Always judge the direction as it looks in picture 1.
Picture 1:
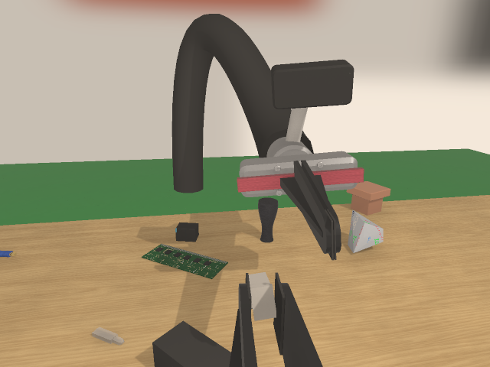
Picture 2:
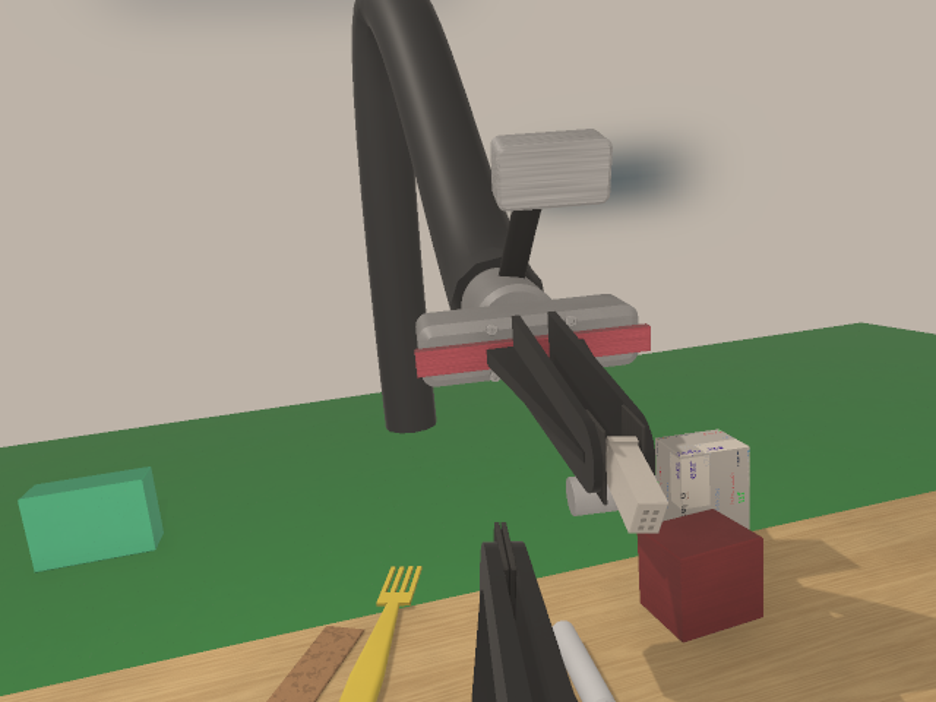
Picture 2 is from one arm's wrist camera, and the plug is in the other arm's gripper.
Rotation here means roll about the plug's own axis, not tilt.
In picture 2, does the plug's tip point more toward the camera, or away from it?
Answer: toward
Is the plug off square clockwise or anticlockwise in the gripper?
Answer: anticlockwise
